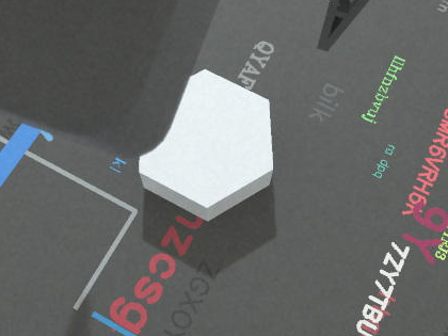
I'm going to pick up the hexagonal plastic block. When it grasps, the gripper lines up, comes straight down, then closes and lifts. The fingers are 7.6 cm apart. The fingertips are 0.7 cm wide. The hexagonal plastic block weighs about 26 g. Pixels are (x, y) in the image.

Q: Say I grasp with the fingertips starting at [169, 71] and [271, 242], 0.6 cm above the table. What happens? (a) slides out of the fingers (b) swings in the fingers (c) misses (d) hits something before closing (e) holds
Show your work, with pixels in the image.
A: Way in: clear.
The fingers overlap it by 1.0 cm from their tips.
Width at the pads: 4.4 cm
Once gripped, the pads press on it head-on.
Weight: about 26 g
Center of mass: [206, 144], 0.2 cm horizontally from the middle of where it's gripped
The pads can hold that.
Answer: e
